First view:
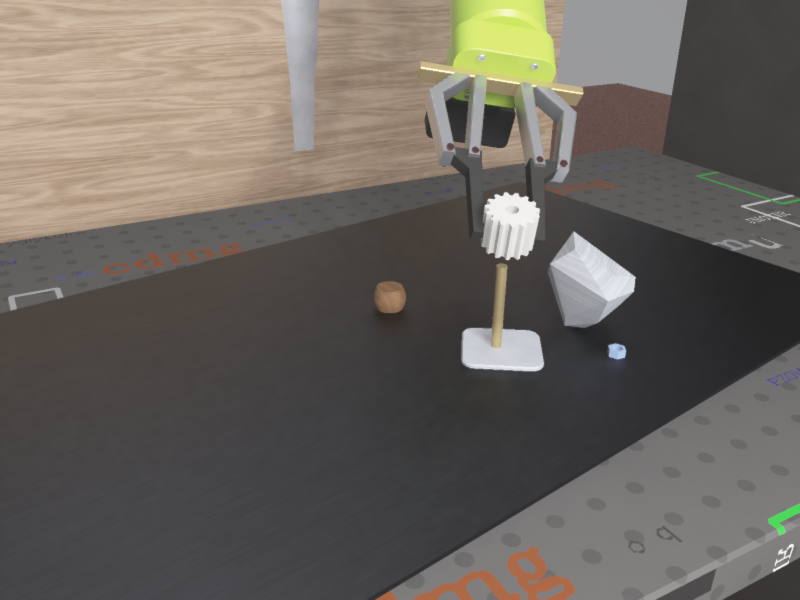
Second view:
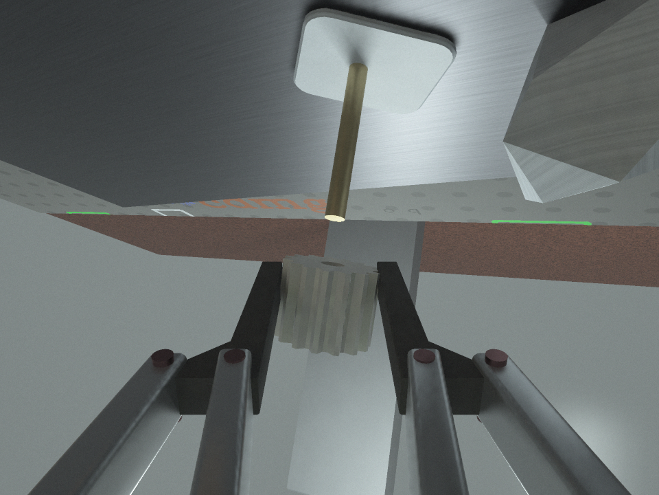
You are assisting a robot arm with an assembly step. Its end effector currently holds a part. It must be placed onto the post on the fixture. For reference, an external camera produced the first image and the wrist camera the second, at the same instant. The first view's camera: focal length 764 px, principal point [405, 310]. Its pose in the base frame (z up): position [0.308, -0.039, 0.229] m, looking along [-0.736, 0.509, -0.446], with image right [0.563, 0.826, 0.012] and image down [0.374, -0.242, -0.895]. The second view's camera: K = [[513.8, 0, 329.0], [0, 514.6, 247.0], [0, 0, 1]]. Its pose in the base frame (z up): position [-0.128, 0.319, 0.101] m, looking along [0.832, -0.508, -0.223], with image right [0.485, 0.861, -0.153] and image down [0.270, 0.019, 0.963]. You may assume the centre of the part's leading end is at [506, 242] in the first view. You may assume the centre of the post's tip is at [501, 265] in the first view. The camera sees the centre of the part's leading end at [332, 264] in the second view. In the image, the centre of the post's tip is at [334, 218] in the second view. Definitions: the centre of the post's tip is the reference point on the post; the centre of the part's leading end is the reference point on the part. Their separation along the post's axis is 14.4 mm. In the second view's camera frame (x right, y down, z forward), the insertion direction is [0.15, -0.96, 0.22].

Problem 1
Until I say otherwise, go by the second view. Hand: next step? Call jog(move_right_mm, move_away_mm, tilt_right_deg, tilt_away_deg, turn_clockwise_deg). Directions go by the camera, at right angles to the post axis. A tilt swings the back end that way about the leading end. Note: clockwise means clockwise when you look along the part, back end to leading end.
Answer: jog(-1.6, 0.1, -1, -20, 0)
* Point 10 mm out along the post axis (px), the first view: [503, 249]
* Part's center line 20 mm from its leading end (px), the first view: [511, 214]
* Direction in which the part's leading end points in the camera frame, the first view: [-0.04, 0.69, 0.72]
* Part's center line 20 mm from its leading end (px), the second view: [323, 327]
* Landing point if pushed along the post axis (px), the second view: [339, 219]
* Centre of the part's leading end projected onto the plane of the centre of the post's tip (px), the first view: [504, 265]

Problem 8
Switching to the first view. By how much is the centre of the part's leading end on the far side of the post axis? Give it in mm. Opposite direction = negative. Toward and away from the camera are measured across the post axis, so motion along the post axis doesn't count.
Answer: 0.4

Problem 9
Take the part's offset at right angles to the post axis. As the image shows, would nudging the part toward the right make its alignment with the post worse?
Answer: Yes

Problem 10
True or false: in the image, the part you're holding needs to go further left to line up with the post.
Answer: True

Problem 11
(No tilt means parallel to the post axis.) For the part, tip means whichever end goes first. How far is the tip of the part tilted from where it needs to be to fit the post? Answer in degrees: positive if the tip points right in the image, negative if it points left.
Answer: -4.5°

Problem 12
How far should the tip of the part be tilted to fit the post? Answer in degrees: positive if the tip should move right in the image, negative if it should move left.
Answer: +4.5°
